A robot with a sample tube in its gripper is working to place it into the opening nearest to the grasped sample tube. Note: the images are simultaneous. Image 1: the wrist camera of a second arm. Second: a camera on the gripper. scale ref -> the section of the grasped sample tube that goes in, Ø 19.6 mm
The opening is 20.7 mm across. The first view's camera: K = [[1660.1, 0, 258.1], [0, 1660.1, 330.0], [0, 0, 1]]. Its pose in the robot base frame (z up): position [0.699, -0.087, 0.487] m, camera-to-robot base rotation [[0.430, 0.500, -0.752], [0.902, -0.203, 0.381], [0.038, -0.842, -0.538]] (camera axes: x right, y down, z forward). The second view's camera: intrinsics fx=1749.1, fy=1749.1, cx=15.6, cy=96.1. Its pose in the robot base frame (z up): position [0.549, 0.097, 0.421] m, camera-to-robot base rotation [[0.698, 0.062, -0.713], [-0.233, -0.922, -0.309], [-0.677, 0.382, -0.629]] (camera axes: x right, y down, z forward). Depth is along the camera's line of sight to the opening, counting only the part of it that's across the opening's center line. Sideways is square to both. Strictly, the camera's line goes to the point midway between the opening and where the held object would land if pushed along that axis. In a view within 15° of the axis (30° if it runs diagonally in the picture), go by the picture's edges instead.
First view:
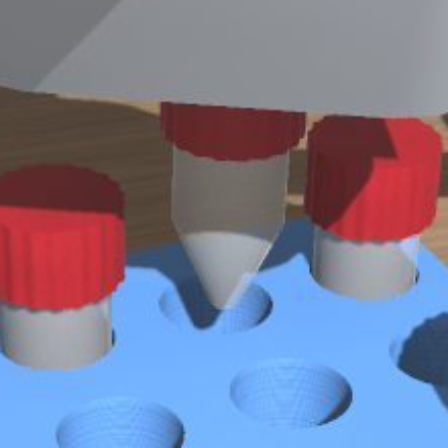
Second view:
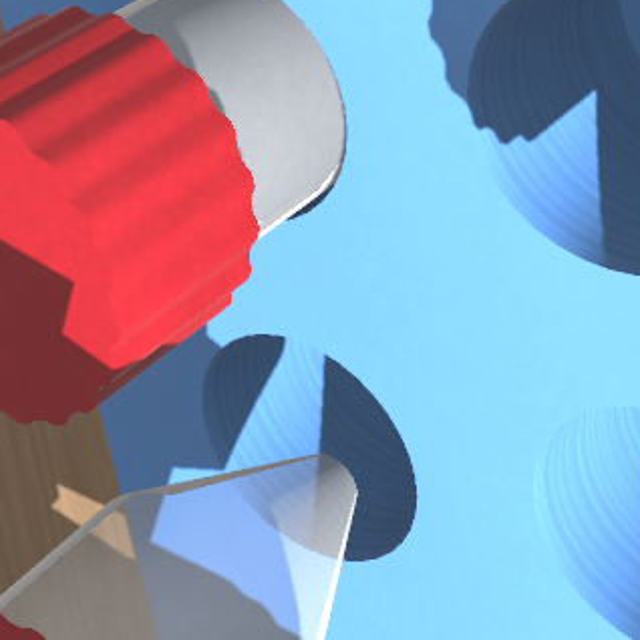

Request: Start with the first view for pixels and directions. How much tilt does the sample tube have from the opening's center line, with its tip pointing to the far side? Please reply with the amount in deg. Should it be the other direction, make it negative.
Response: +2
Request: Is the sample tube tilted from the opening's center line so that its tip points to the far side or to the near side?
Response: Far side
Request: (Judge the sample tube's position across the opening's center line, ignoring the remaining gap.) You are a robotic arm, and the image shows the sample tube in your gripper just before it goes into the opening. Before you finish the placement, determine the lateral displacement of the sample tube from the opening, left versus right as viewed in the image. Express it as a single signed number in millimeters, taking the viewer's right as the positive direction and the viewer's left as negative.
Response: +1 mm
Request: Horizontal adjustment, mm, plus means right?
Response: -1 mm
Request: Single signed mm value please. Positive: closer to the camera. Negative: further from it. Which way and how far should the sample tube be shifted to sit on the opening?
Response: -4
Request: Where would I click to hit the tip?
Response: (224, 302)
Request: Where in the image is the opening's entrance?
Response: (216, 303)
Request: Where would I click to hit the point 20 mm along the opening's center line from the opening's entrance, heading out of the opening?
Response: (218, 206)
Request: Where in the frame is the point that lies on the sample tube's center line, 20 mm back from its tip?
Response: (228, 205)
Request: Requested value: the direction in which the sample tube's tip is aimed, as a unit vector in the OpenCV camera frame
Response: [-0.05, 0.83, 0.56]
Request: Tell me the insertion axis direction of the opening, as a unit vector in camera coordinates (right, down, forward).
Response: [-0.04, 0.84, 0.54]
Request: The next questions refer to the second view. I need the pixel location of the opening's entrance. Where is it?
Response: (304, 448)
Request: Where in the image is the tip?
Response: (329, 481)
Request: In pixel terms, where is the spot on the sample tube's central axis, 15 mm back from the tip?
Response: (218, 590)
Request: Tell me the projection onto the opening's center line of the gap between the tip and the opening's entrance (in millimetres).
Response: 3
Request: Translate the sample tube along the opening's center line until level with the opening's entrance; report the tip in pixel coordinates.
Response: (348, 463)
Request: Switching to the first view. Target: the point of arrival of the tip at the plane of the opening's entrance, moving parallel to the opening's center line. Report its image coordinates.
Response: (223, 314)
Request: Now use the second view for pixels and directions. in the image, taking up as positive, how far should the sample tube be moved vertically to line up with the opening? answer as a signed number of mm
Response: +3 mm
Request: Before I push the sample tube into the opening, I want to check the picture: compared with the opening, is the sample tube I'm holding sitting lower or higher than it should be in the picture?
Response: lower
